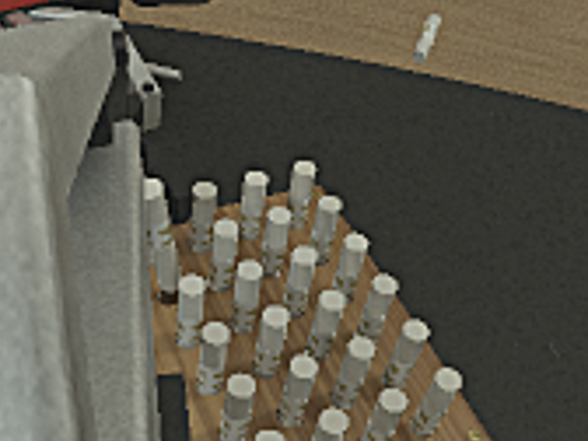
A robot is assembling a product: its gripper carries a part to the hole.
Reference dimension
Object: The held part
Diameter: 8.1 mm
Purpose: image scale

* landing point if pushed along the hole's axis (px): [170, 295]
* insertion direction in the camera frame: [-0.06, 0.68, 0.73]
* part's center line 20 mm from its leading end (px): [162, 248]

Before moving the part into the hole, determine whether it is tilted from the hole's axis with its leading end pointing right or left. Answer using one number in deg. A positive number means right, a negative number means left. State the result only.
8.7

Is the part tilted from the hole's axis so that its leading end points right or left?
right
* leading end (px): [170, 283]
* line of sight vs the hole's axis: 39.7°
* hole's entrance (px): [168, 296]
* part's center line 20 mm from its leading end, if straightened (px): [172, 242]
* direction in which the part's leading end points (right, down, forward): [0.10, 0.58, 0.81]

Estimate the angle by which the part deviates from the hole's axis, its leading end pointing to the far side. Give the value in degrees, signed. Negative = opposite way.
7.4

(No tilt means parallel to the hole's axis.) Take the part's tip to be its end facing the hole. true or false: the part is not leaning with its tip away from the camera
false
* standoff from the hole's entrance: 6.8 mm
